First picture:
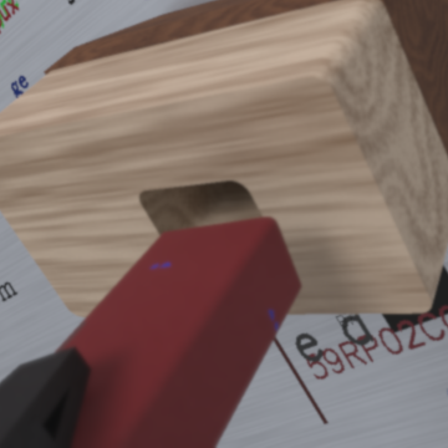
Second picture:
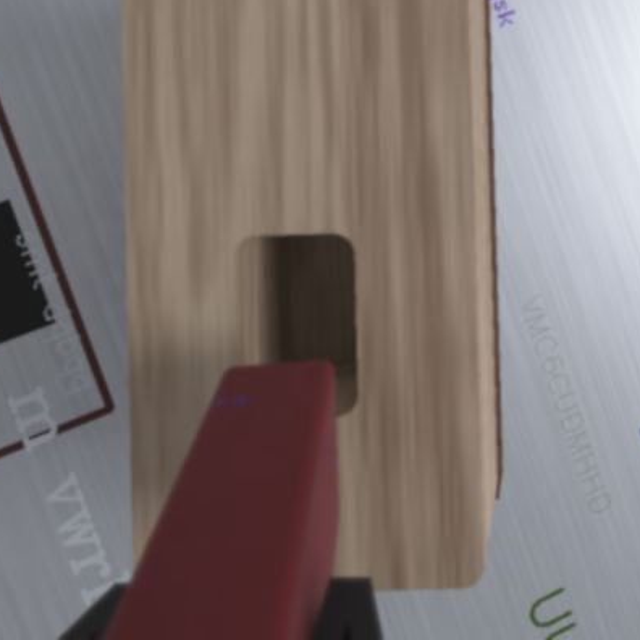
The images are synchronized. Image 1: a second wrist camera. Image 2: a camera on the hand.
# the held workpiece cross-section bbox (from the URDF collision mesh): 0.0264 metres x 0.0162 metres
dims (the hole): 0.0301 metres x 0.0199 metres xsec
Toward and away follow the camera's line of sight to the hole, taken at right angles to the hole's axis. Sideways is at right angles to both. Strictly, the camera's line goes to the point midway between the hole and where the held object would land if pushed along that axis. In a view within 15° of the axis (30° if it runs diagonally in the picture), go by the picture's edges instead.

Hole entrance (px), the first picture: (206, 221)
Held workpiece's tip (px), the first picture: (229, 261)
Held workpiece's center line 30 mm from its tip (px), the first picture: (143, 381)
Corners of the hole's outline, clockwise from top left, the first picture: (133, 191), (242, 178), (282, 253), (174, 259)
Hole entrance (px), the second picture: (296, 326)
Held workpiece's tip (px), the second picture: (281, 448)
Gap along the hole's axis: 14 mm
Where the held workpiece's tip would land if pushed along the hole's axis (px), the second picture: (306, 415)
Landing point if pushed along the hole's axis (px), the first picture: (259, 212)

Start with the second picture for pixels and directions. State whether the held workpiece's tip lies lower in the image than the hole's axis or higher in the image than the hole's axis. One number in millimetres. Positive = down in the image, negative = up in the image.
15

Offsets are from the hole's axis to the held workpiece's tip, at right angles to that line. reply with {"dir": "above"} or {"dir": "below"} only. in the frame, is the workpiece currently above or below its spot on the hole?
{"dir": "below"}

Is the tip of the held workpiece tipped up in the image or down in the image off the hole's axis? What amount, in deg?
Up, 6°

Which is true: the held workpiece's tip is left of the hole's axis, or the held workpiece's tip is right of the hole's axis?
Right

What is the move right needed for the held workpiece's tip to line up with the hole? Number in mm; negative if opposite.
-2

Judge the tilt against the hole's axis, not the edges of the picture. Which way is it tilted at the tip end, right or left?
left

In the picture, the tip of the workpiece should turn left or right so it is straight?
right

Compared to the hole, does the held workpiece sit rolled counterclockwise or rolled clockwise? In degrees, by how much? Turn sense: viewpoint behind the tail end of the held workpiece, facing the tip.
0°

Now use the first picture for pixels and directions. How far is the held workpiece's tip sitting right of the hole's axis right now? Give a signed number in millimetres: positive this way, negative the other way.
8

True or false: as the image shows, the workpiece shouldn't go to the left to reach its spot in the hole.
False
